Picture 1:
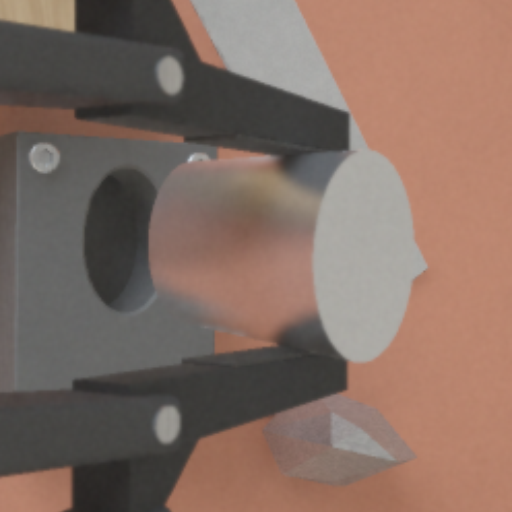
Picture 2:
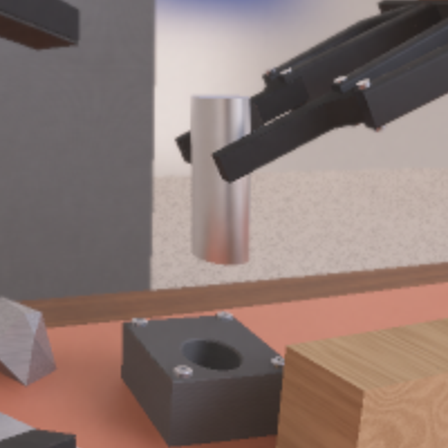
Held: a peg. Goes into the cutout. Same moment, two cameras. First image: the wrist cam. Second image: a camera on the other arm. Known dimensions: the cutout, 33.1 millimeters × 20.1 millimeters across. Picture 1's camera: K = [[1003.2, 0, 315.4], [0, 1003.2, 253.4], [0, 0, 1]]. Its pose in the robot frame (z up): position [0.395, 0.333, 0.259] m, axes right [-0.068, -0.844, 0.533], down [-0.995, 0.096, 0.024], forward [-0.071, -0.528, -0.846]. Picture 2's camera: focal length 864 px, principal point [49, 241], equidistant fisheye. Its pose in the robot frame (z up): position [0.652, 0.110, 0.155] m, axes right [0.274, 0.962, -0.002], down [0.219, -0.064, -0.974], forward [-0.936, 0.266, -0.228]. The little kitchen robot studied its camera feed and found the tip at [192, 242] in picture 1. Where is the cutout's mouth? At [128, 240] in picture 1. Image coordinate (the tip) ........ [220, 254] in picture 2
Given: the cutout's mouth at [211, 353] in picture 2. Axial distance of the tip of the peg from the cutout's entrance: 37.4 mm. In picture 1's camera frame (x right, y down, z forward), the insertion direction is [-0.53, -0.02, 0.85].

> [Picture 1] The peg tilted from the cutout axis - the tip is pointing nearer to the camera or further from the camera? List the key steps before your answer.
Tip at [192, 242]
50 mm back along its center line: [341, 254]
If it were straight, that would be at [332, 247]
The difference has a component of 8.7 px further from the camera
At about 5.44 px/mm, that's 8.7 / 5.44 = 1.6 mm
Its tail end leans asin(1.6 / 50) = 2° that way, so its tip points nearer to the camera
Answer: Nearer
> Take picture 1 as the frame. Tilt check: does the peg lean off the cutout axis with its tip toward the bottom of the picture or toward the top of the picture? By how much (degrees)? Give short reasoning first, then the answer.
Tip at [192, 242]
50 mm back along its center line: [341, 254]
If it were straight, that would be at [332, 247]
The difference has a component of 6.9 px toward the bottom of the picture
At about 6.52 px/mm, that's 6.9 / 6.52 = 1.1 mm
Its tail end leans asin(1.1 / 50) = 1° that way, so its tip points toward the top of the picture
Answer: Up, 1 degree
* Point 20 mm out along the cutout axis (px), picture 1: [163, 241]
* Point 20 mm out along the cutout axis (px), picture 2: [213, 301]
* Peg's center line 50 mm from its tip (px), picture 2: [219, 114]
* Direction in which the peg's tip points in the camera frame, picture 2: [0.04, 0.98, 0.21]
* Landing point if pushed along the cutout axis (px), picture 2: [215, 353]
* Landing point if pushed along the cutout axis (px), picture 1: [121, 240]
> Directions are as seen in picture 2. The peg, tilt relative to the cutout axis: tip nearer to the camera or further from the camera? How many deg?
0 degrees
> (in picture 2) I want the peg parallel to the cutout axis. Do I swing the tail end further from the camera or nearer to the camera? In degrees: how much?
0 degrees
